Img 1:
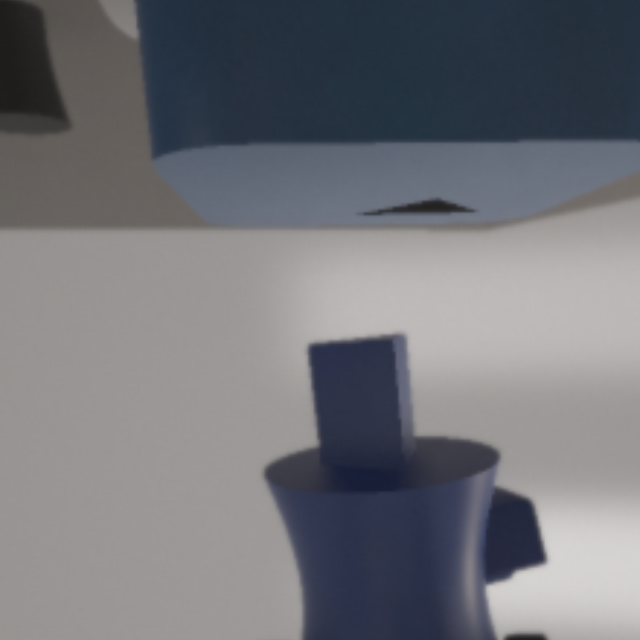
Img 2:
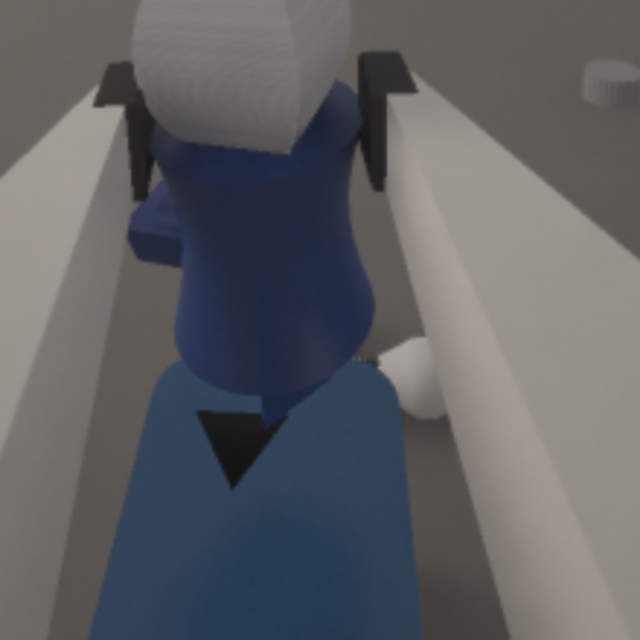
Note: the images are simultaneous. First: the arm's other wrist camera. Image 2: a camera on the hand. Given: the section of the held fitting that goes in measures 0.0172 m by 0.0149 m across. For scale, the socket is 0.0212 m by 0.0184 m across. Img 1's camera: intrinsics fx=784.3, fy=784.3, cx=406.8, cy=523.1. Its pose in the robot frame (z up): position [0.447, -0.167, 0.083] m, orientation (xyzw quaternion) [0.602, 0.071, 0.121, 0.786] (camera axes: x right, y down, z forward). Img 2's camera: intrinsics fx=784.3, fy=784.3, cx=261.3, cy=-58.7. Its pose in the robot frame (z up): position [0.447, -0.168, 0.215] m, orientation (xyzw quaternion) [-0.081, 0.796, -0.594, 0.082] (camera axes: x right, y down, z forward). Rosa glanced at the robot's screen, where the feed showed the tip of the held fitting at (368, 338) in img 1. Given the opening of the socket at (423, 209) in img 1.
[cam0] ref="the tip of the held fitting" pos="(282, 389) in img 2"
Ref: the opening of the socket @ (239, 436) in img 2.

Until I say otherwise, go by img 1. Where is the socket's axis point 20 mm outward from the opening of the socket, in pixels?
(427, 339)
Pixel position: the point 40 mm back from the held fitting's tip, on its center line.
(392, 579)
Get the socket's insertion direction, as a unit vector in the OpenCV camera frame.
[-0.03, -0.96, -0.26]
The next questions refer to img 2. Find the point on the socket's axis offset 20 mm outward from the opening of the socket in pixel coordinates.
(234, 360)
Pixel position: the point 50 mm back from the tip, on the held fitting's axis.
(261, 164)
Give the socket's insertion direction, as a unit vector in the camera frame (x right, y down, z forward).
[0.03, 0.96, 0.28]
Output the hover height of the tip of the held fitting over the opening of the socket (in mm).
19 mm
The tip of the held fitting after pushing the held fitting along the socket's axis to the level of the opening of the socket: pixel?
(285, 465)
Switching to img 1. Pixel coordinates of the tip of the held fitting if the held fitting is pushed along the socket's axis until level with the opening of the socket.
(362, 205)
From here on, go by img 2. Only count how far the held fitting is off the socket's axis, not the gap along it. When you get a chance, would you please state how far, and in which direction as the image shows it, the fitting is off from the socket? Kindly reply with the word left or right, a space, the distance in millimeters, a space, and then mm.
right 9 mm
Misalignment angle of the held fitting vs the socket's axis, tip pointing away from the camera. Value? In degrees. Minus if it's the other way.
-2
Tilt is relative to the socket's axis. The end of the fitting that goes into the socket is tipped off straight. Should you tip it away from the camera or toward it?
away
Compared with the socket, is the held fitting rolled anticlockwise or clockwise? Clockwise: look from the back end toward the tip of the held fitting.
clockwise
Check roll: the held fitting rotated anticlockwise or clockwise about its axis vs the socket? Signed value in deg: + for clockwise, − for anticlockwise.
+16
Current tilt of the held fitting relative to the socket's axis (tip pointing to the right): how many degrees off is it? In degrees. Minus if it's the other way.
+3
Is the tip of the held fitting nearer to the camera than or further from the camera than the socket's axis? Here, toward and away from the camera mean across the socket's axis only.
nearer
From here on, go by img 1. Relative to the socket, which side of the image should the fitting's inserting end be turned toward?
Right
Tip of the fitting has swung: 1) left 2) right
1
